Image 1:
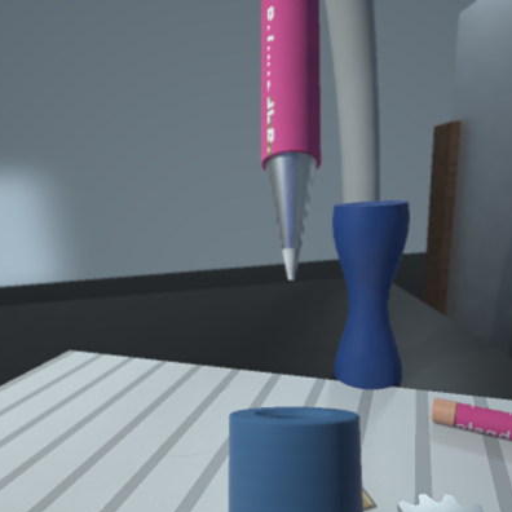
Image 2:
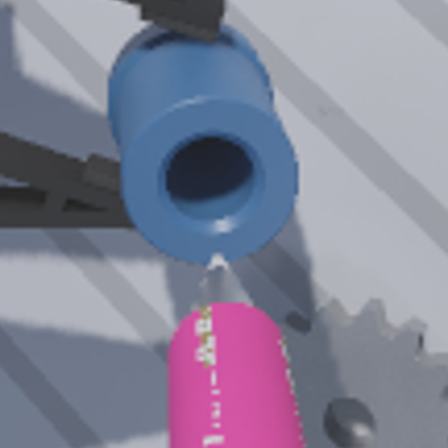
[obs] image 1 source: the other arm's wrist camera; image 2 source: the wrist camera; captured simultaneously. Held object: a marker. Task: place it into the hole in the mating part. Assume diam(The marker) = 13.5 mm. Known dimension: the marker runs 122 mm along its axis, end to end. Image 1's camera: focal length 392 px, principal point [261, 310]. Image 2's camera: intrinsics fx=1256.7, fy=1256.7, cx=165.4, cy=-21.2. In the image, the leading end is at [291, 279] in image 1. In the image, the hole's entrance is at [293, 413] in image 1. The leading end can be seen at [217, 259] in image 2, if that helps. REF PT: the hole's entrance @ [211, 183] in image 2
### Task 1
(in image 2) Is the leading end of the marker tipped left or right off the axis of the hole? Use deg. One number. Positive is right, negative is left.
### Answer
3
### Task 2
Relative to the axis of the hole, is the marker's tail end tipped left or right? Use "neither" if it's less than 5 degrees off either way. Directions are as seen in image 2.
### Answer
neither
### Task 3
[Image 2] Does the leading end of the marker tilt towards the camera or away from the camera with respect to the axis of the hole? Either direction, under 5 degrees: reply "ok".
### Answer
ok
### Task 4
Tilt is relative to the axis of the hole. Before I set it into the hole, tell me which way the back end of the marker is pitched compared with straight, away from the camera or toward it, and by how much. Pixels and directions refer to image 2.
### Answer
Toward the camera by 2°
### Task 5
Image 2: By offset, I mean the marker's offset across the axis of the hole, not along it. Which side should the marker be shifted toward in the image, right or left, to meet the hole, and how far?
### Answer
Right, 1.8 mm
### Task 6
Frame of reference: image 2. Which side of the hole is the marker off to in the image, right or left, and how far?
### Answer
Left, 1.8 mm
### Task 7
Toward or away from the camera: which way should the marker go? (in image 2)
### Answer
Away from the camera
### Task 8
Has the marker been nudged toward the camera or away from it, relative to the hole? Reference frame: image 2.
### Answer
Toward it
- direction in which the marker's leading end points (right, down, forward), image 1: [0.00, 1.00, -0.08]
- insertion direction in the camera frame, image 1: [0.00, 0.99, -0.14]
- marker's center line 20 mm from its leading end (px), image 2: [224, 330]
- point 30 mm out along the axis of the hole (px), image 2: [233, 267]
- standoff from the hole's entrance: 29.2 mm
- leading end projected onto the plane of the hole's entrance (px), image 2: [198, 178]
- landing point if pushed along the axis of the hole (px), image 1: [293, 414]
